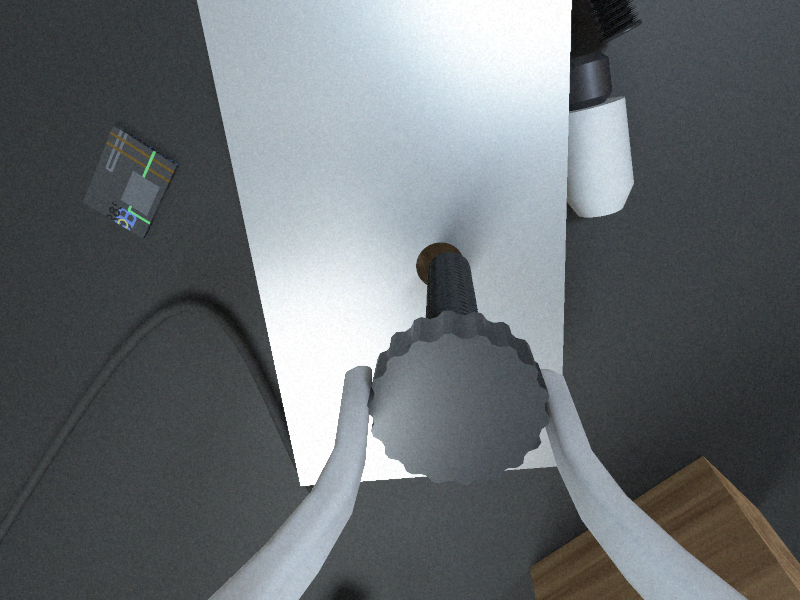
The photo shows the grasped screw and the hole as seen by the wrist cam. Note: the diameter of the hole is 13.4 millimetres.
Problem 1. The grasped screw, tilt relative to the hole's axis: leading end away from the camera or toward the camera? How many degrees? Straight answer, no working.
1 degree toward

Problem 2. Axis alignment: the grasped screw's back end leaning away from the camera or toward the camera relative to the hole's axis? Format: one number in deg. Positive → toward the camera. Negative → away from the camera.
-1

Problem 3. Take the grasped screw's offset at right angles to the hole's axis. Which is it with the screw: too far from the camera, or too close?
Too far from the camera, 2.0 mm.

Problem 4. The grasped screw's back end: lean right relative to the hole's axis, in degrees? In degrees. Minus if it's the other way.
-4

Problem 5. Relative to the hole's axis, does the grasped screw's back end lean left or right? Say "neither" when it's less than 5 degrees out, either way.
neither

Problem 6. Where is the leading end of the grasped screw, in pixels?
(449, 271)

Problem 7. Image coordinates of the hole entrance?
(440, 265)

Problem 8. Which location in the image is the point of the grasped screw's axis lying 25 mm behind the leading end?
(451, 308)

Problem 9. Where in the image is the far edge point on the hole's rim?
(445, 287)

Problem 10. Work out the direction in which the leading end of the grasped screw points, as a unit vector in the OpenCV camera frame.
[0.06, -0.40, 0.92]

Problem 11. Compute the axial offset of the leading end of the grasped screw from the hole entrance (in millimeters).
0.5

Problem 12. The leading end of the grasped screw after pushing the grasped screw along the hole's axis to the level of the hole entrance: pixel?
(448, 270)

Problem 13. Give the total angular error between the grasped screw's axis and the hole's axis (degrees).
4
